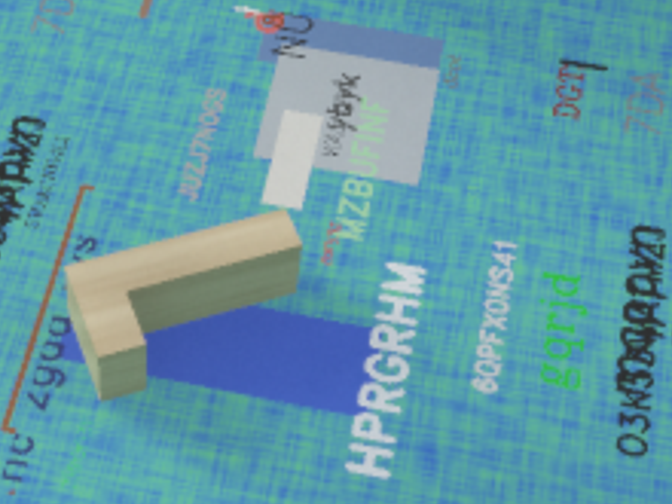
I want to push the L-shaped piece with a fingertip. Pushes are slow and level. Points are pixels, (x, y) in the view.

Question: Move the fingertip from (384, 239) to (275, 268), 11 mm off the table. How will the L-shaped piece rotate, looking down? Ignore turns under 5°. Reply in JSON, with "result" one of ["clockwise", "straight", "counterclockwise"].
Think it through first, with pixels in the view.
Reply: In the view, it goes mostly left.
The center of mass is at (168, 294).
The push's line passes through the center of mass.
Pushing left, through the center of mass, slides it with almost no turn.
Answer: {"result": "straight"}
